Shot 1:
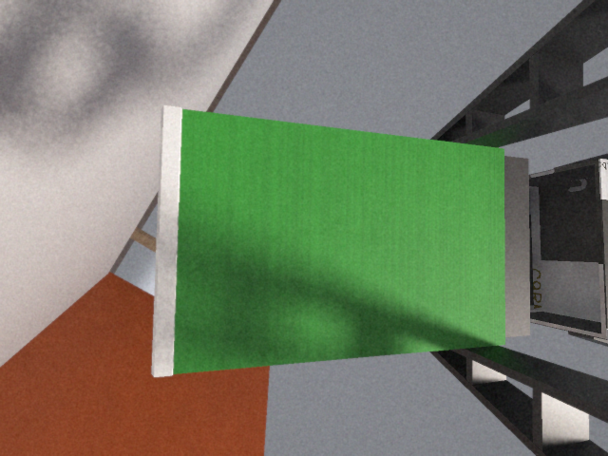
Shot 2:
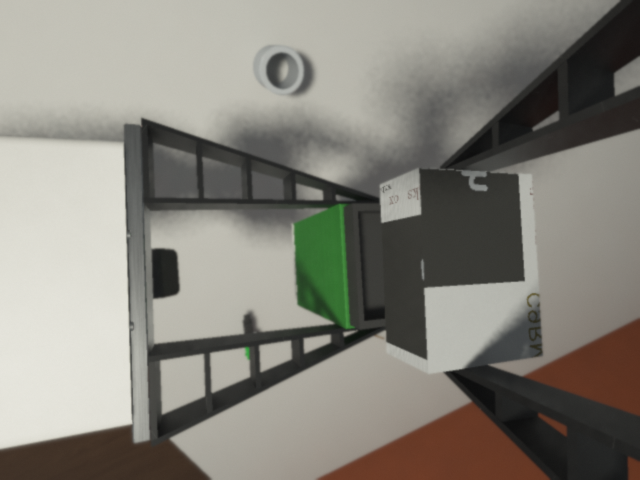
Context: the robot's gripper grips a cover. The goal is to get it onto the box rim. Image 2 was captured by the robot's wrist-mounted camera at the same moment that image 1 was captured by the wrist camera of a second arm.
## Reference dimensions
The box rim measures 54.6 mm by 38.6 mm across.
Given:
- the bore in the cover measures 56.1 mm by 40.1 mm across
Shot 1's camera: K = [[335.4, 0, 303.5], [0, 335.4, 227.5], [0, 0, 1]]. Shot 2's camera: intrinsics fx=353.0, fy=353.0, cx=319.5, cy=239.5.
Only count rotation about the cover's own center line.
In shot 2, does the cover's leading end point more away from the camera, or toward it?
away

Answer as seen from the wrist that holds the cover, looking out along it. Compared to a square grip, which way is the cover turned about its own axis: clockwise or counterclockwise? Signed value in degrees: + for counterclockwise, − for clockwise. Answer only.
3

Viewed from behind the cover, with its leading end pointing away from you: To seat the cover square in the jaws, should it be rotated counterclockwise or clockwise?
clockwise

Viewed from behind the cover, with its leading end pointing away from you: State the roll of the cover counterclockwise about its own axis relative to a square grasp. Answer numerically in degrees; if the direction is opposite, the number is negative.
3
